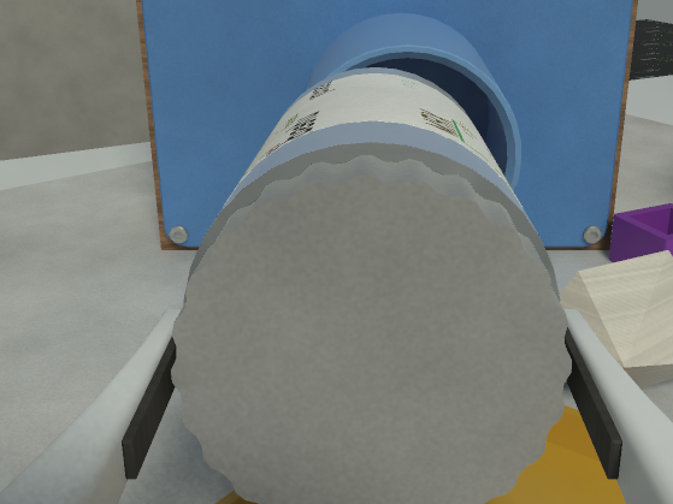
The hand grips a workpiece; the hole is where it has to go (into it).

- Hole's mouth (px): (406, 162)
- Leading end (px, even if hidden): (375, 178)
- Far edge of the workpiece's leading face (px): (382, 274)
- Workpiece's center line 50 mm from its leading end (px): (373, 238)
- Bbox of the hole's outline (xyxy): [304, 60, 507, 254]
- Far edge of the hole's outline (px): (411, 255)
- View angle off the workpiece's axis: 13°
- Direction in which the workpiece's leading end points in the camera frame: [0.01, -0.31, 0.95]
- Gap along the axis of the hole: 24 mm
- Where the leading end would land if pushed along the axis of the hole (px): (375, 151)
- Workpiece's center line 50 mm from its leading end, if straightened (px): (376, 259)
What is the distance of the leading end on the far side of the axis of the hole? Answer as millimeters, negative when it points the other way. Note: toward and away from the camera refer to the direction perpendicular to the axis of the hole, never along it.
-4
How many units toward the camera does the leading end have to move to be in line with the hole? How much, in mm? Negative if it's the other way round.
-4
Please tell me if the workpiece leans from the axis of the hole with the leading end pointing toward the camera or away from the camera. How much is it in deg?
Away, 5°
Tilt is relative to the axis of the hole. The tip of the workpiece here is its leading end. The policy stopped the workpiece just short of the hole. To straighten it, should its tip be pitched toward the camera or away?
Its tip should be pitched toward the camera.
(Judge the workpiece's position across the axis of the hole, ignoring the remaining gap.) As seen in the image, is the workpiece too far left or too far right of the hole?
Too far left
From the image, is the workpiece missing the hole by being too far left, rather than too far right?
Yes
